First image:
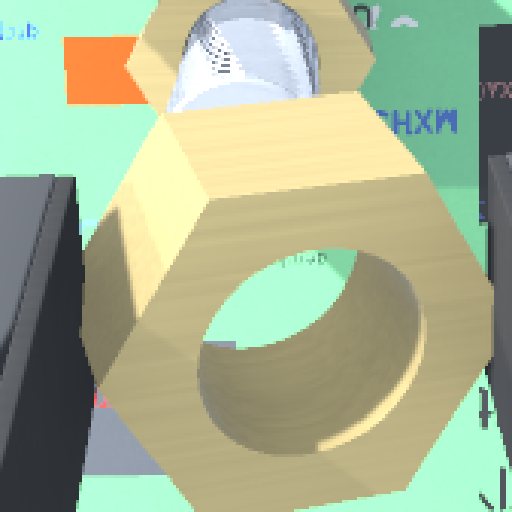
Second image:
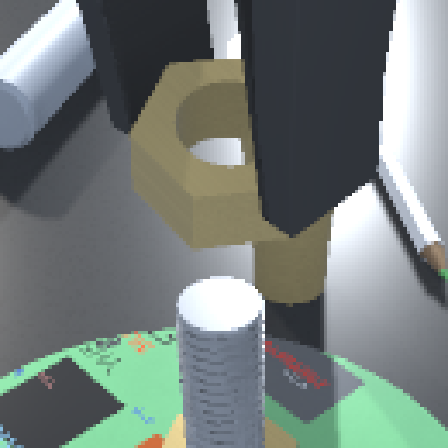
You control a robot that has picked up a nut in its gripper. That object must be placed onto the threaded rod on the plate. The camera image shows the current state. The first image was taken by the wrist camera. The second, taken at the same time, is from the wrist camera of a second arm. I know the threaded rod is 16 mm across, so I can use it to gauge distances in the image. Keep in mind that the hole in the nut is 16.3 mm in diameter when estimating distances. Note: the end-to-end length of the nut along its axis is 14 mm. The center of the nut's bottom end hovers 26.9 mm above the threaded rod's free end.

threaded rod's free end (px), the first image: x=240, y=158
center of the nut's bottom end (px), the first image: x=257, y=255
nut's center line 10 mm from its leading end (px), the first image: x=297, y=326
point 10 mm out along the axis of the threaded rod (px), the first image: x=237, y=191
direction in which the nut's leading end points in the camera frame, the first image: [-0.29, -0.38, 0.88]
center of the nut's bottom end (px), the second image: x=226, y=177
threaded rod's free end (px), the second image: x=219, y=303
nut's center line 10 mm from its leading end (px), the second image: x=229, y=137
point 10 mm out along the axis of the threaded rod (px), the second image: x=218, y=257
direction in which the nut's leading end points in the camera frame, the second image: [-0.12, 0.47, 0.88]
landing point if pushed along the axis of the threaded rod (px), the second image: x=229, y=308
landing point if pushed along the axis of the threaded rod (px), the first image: x=262, y=153
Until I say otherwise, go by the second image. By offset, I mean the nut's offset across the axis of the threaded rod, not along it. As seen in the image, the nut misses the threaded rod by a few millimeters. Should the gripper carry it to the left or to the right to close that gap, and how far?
To the left, 2 mm
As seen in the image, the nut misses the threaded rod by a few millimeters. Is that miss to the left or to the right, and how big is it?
To the right, 2 mm
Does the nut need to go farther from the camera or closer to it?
Farther from the camera, by 1 mm.
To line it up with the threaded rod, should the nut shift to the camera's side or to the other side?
the other side
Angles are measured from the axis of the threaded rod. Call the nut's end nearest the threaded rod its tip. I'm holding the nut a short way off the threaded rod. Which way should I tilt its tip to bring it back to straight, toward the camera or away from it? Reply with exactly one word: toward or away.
toward
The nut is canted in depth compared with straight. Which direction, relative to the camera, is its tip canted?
Away from the camera
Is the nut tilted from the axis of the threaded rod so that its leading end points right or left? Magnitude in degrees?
3° left
